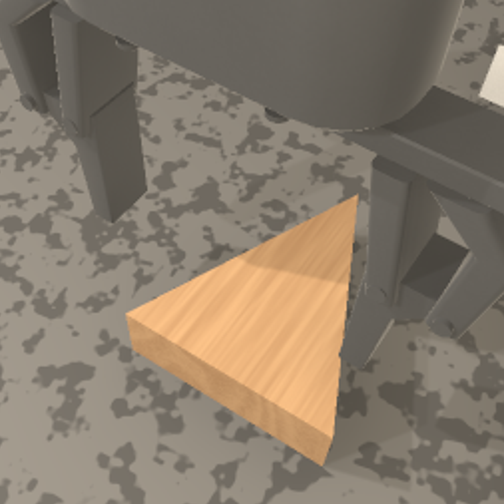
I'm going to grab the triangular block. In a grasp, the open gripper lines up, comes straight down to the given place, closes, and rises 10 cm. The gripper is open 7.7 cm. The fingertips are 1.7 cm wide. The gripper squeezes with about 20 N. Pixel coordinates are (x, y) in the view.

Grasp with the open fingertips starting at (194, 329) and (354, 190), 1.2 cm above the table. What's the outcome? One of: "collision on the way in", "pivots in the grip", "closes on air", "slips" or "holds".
collision on the way in
